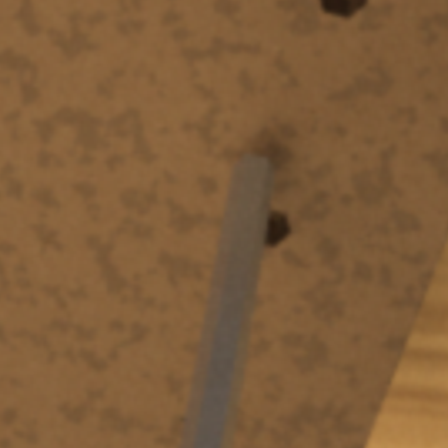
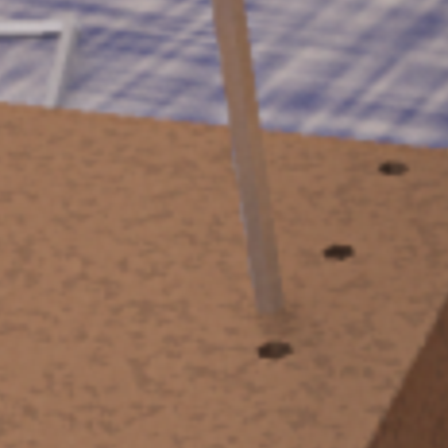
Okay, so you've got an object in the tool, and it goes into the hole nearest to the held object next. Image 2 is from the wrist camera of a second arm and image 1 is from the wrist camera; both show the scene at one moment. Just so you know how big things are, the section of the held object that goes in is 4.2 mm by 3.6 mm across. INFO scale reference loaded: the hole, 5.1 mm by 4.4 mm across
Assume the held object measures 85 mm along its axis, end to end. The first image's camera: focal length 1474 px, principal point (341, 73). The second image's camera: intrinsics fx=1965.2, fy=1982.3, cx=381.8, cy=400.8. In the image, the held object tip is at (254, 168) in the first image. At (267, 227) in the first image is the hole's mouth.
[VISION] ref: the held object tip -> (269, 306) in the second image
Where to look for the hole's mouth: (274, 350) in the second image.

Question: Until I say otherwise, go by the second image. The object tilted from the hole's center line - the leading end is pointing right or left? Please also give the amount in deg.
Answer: Right, 3°
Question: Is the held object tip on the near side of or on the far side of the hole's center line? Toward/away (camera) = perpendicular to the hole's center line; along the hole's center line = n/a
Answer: Far side
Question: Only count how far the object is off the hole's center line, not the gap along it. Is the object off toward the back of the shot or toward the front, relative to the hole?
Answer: Toward the back
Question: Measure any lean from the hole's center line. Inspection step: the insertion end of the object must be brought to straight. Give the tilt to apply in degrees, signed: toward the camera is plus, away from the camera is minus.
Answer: 9°
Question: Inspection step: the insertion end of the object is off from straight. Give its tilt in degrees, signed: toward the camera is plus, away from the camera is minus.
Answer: -9°
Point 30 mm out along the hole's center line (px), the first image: (244, 424)
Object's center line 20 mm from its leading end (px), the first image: (228, 315)
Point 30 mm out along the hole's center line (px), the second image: (261, 135)
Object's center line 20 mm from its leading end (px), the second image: (252, 181)
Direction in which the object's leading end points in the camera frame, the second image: [0.07, 0.74, 0.67]
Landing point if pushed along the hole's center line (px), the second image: (270, 318)
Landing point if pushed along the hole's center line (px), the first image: (255, 158)
